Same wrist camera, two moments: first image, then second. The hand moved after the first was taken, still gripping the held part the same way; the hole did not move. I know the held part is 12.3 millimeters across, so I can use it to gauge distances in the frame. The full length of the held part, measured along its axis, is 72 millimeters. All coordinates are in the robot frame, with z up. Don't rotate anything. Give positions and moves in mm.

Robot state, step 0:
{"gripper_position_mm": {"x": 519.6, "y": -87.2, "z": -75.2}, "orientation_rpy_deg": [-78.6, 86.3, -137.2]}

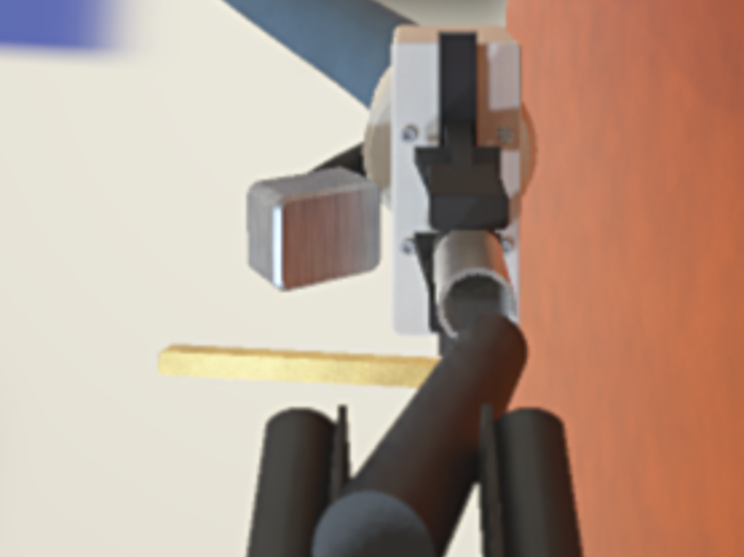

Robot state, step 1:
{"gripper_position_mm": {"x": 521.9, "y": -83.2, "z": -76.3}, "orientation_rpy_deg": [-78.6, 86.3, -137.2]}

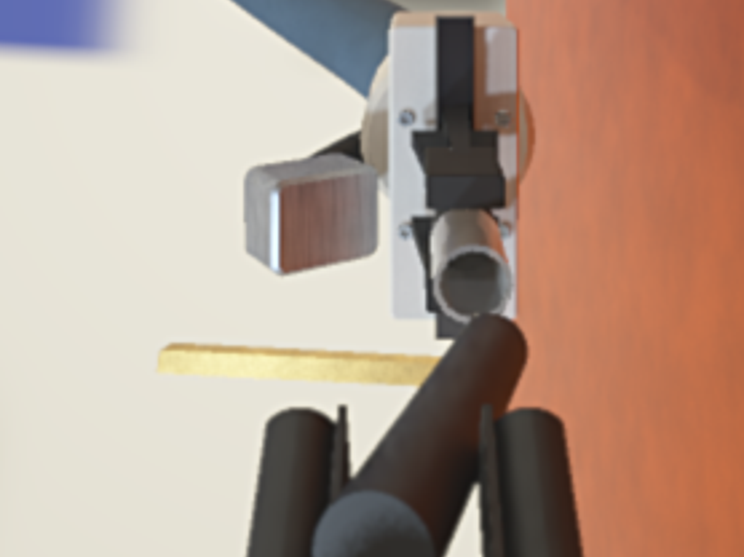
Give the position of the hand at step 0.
{"x": 519.6, "y": -87.2, "z": -75.2}
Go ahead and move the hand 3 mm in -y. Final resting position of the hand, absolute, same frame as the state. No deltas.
{"x": 521.9, "y": -86.2, "z": -76.3}
